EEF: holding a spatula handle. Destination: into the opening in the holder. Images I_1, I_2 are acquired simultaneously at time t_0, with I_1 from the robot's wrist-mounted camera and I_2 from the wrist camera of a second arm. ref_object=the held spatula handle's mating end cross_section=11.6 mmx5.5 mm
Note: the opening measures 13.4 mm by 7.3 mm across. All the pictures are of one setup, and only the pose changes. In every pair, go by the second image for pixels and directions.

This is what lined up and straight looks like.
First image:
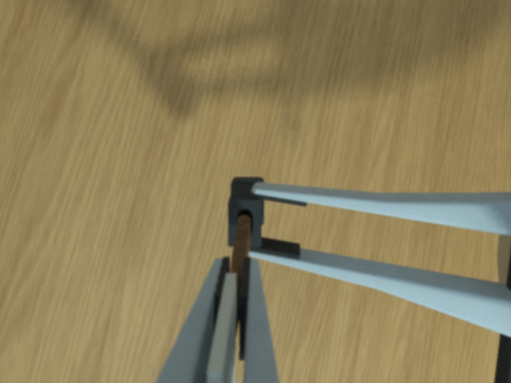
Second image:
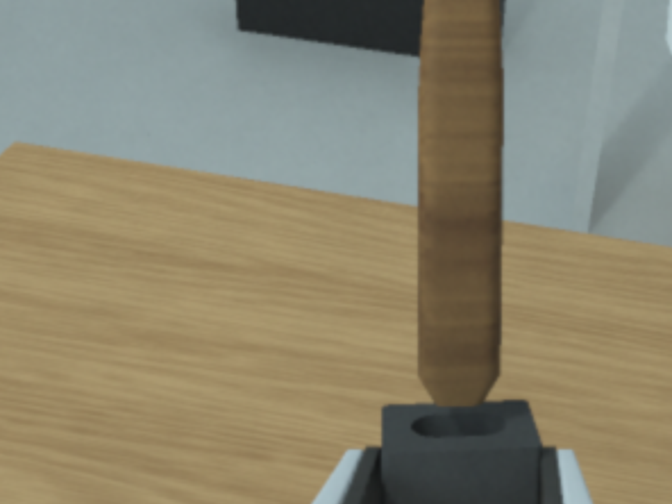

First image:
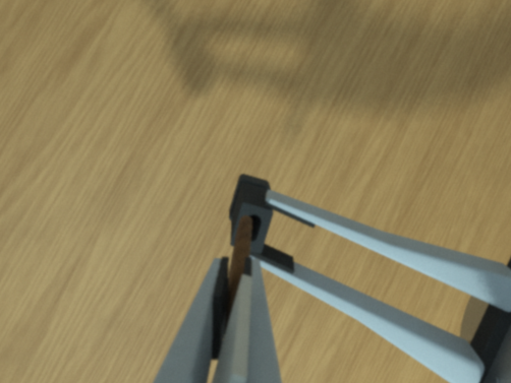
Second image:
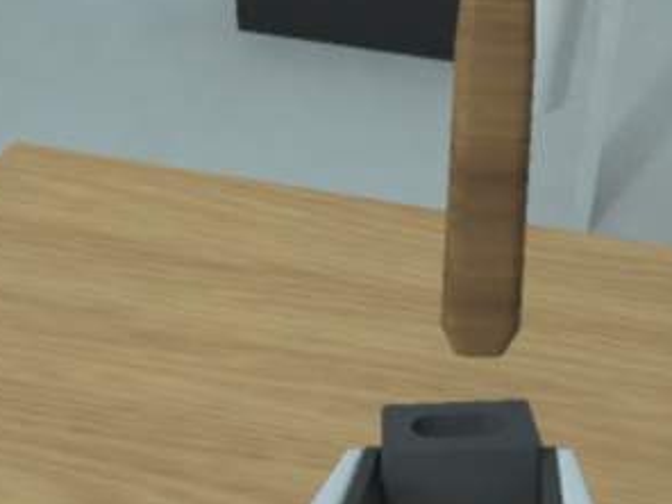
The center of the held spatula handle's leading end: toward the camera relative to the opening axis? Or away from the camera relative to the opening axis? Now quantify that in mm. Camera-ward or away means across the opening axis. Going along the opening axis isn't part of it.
away, 5.0 mm
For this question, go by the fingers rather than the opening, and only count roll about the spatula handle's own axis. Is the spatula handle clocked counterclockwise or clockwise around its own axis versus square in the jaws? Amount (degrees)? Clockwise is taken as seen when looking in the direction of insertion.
clockwise, 15°
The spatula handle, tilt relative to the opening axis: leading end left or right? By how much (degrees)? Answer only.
left, 3°
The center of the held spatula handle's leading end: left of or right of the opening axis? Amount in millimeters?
right, 2.8 mm
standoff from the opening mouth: 8.4 mm

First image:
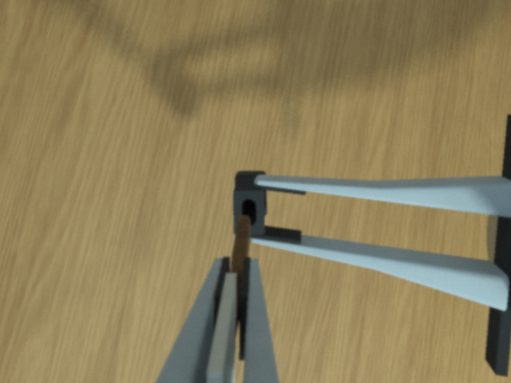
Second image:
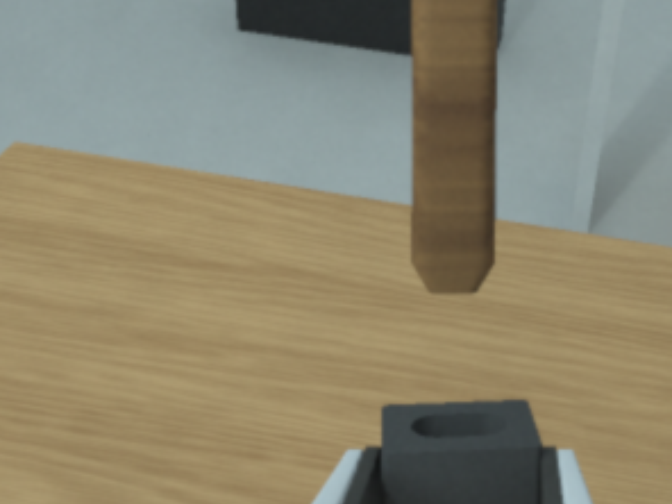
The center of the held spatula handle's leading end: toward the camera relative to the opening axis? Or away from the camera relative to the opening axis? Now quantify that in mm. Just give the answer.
away, 1.4 mm
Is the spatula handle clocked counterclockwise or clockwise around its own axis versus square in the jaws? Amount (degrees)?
0°
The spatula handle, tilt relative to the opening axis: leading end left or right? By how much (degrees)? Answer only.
0°
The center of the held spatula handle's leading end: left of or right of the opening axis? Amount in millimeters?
left, 0.9 mm
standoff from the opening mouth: 18.8 mm

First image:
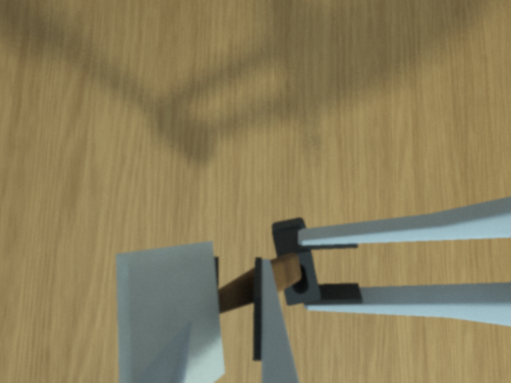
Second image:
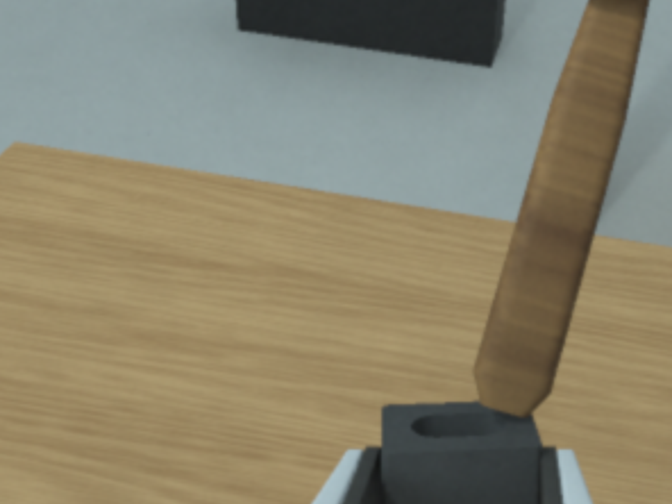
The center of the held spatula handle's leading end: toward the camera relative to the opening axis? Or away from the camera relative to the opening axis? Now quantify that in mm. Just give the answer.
away, 1.0 mm
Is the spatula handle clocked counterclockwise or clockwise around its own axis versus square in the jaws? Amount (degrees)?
counterclockwise, 9°
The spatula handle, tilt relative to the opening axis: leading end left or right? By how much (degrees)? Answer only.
left, 16°
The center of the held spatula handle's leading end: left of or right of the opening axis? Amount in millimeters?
right, 6.3 mm
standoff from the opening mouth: 1.7 mm

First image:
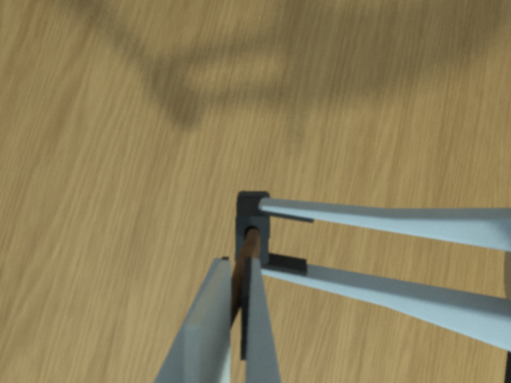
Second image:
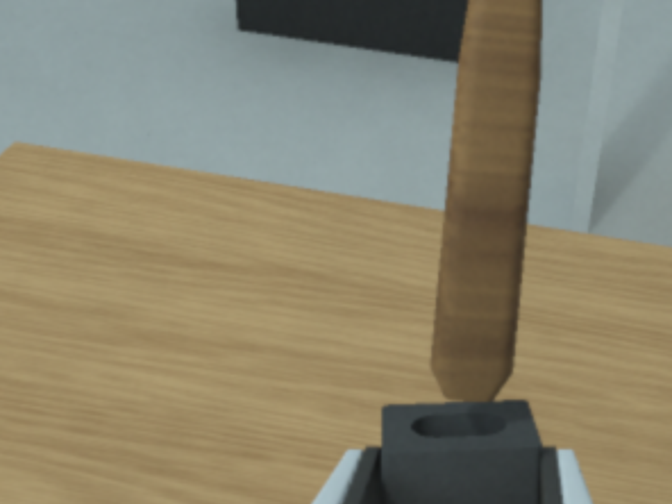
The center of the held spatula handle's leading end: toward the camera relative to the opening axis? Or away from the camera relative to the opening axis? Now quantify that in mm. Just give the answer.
toward, 1.2 mm
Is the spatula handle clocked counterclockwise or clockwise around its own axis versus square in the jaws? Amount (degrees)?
counterclockwise, 1°
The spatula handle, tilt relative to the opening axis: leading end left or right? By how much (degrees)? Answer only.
left, 5°
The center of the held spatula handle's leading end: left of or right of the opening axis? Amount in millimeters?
right, 1.4 mm
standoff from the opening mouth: 4.5 mm

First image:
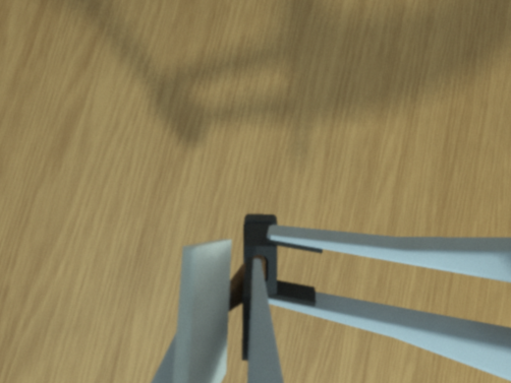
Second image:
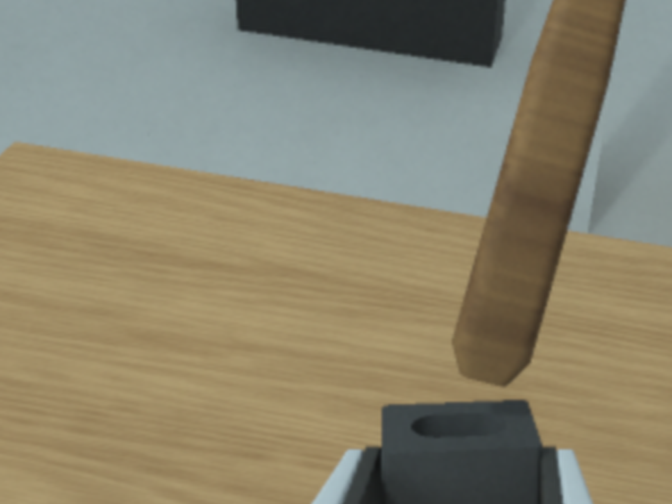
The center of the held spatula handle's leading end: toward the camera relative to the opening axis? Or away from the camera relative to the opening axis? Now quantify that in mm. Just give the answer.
away, 0.5 mm
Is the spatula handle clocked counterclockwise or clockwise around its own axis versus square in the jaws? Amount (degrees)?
clockwise, 1°
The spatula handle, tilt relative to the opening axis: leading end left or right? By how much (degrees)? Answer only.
left, 15°
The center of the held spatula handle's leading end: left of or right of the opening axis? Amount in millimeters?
right, 3.4 mm
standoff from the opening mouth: 6.4 mm
